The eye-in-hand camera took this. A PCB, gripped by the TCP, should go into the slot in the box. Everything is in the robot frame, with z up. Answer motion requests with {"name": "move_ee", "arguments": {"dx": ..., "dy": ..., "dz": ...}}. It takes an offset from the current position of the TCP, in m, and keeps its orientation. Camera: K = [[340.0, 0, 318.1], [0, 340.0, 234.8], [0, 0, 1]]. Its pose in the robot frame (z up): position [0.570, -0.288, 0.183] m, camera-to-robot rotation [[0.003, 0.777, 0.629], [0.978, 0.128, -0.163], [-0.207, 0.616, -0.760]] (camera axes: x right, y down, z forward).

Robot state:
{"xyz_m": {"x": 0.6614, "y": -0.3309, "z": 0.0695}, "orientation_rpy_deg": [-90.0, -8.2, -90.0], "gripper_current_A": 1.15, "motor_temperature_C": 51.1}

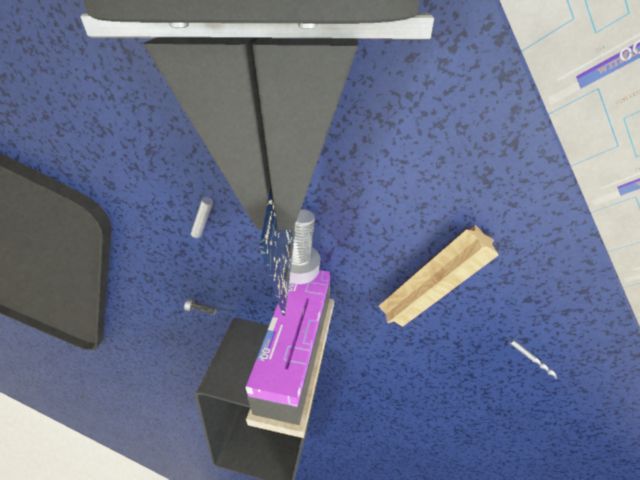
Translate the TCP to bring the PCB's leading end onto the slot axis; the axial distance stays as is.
{"name": "move_ee", "arguments": {"dx": 0.0000, "dy": 0.0043, "dz": 0.0053}}
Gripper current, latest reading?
1.15 A
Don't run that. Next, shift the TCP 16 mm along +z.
{"name": "move_ee", "arguments": {"dx": 0.0000, "dy": 0.0000, "dz": 0.0160}}
